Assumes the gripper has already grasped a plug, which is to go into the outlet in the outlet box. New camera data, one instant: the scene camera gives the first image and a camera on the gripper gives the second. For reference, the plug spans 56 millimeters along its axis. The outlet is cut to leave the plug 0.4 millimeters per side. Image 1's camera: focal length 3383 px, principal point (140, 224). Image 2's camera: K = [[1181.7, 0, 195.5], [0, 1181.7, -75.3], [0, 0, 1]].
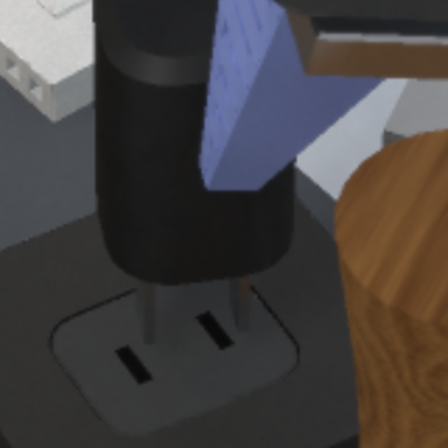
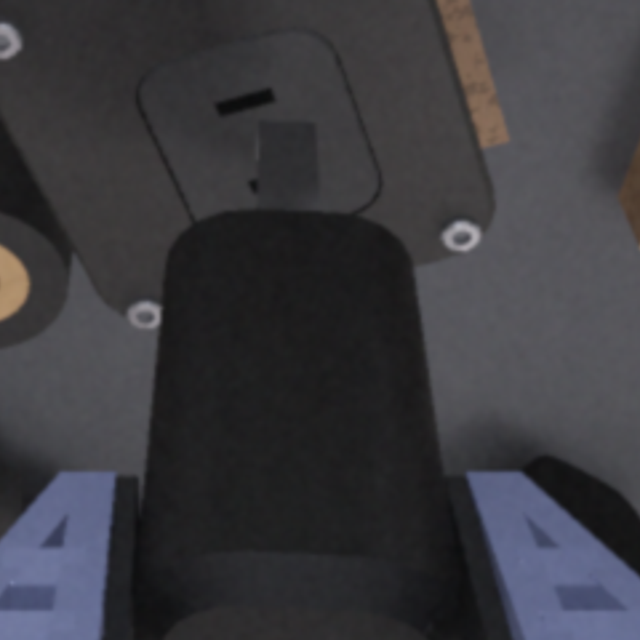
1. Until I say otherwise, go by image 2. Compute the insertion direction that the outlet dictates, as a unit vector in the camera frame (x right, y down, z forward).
[0.00, -0.50, 0.87]

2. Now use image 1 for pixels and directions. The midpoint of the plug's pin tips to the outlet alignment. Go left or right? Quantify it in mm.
Left, 2.4 mm

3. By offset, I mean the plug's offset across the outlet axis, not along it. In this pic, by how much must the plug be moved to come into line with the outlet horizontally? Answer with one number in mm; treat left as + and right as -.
+2.4 mm

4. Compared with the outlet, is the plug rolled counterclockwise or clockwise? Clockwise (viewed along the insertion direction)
Clockwise

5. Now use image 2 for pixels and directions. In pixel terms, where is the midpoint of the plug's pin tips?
(284, 168)

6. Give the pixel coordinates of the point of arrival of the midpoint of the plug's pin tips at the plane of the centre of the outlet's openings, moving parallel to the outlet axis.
(280, 129)

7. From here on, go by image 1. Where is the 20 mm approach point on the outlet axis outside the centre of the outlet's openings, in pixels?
(176, 246)

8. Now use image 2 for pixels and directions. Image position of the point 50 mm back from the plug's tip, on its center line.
(294, 608)

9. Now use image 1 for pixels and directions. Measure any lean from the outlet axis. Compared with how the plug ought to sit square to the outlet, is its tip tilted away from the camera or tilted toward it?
Toward it

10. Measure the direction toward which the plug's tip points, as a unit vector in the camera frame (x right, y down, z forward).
[0.00, 0.73, 0.69]

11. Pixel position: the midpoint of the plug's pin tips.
(192, 323)

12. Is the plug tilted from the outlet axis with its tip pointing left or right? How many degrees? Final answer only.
0 degrees

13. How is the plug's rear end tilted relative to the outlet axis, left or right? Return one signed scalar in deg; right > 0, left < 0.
0

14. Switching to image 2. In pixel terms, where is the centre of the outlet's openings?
(261, 142)

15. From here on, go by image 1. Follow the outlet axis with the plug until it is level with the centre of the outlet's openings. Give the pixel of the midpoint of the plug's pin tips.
(191, 357)

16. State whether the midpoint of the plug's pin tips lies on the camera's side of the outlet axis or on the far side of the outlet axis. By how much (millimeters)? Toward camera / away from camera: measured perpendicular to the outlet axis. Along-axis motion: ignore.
Camera's side, 1.7 mm

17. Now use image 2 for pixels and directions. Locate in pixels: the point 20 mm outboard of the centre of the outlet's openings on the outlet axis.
(271, 268)

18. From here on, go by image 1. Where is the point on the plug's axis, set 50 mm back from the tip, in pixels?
(195, 38)

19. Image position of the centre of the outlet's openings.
(174, 347)

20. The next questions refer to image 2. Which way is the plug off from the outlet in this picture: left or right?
right

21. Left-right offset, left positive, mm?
-2.4 mm
